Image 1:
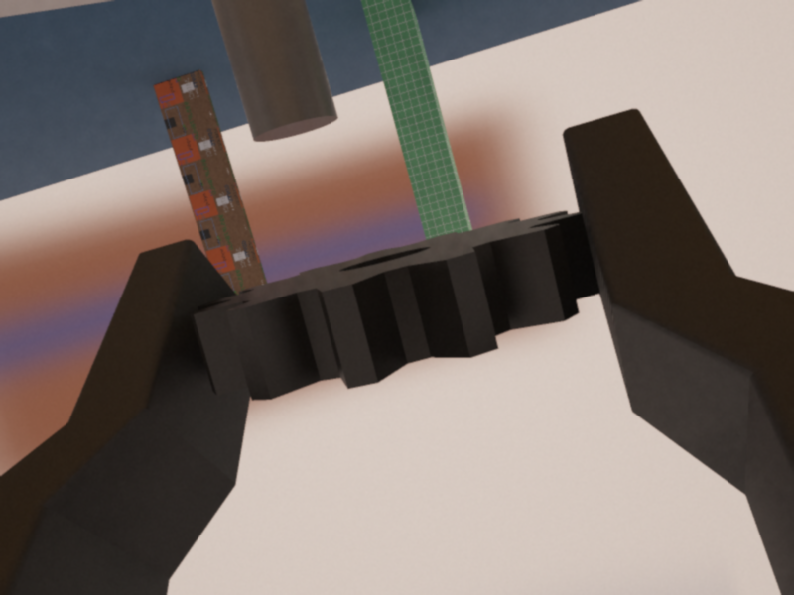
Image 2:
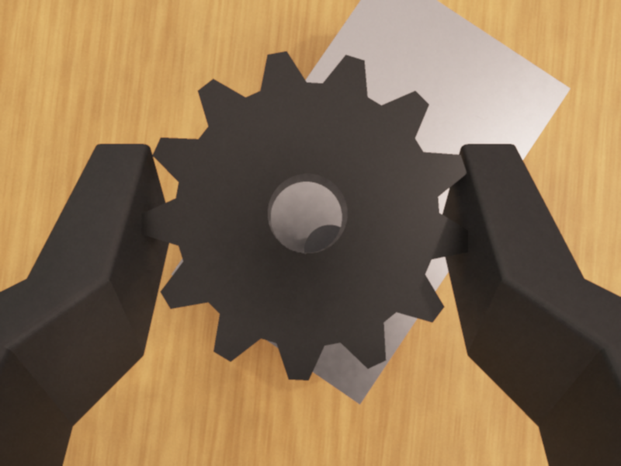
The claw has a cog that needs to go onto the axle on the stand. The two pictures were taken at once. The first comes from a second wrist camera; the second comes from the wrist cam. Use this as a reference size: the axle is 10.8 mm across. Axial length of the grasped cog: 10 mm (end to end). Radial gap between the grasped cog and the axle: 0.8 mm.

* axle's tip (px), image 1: (296, 129)
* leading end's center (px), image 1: (384, 258)
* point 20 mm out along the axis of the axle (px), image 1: (341, 284)
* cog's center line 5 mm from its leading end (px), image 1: (394, 294)
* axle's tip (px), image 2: (329, 250)
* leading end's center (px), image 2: (306, 217)
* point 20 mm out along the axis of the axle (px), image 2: (335, 249)
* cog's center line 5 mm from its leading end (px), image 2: (306, 215)
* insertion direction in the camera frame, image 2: [0.00, 0.05, 1.00]
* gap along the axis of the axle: 19 mm
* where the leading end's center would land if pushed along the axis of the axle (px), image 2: (306, 223)
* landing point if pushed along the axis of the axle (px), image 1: (345, 120)
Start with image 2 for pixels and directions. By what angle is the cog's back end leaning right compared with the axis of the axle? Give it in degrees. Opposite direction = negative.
1
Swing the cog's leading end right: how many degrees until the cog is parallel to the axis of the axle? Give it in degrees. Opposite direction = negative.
1
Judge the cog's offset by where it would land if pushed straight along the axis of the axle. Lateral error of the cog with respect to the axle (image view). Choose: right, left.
Left
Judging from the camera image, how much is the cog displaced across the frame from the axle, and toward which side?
5 mm toward the left
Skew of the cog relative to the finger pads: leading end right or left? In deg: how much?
1° left
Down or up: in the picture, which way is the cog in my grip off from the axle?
up
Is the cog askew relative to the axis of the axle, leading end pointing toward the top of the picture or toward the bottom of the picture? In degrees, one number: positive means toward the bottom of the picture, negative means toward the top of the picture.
-1
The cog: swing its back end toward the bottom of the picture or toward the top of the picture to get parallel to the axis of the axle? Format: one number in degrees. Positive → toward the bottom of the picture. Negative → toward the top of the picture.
-1
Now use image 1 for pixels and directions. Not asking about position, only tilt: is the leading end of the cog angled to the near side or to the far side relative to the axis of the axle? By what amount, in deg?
0°
